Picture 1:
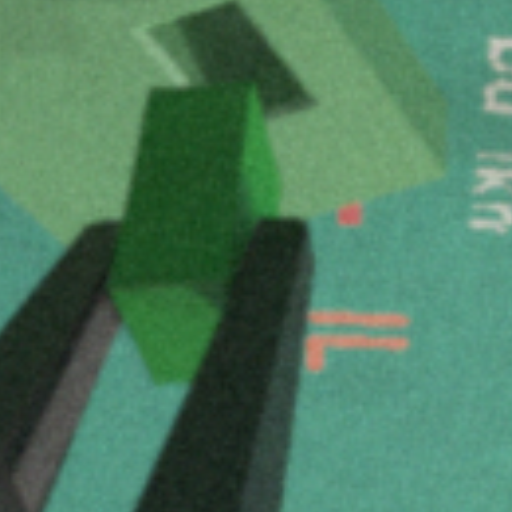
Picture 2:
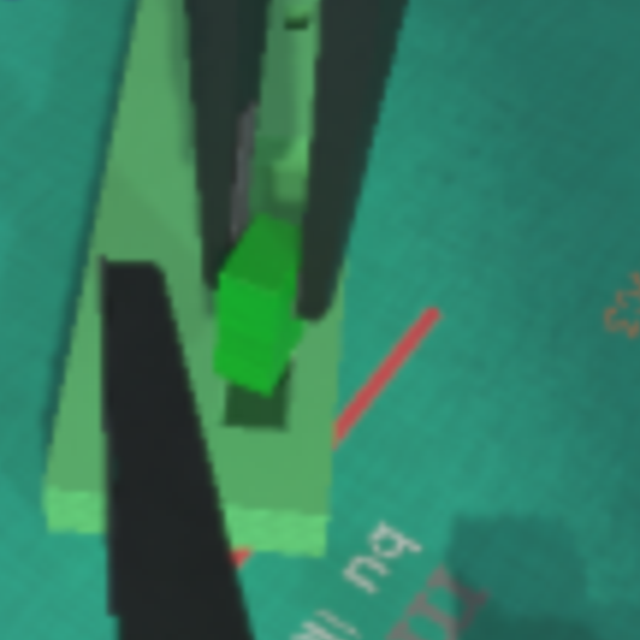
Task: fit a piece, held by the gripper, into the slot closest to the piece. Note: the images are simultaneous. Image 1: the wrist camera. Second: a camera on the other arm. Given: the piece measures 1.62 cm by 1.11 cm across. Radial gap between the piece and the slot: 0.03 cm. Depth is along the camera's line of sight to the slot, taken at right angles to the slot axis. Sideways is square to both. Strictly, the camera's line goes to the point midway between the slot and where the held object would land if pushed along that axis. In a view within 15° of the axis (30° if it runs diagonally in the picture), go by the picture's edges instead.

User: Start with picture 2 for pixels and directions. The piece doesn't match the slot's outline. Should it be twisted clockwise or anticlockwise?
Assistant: anticlockwise
